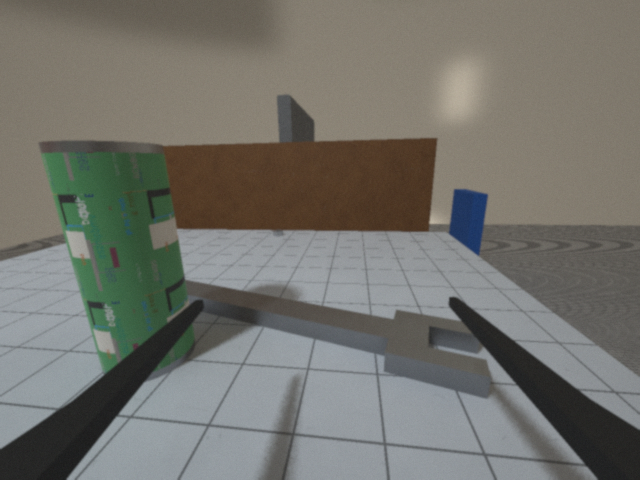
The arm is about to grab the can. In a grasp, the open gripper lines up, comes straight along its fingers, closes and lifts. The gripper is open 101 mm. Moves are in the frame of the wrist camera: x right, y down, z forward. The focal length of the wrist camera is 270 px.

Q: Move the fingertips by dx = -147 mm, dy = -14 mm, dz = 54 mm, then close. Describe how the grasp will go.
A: A finger hits the can on the way in.
